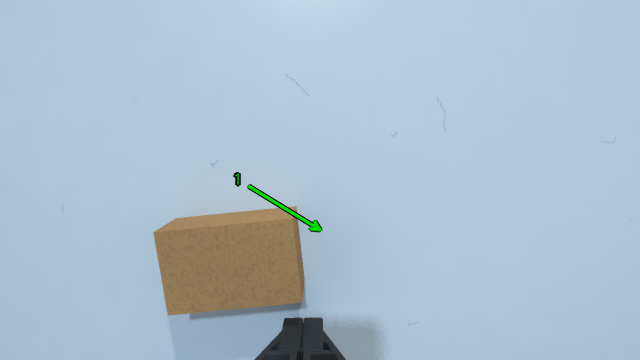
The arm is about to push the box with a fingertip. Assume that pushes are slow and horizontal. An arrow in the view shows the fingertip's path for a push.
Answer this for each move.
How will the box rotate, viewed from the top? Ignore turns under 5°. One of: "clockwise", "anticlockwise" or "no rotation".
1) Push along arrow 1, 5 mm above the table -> clockwise
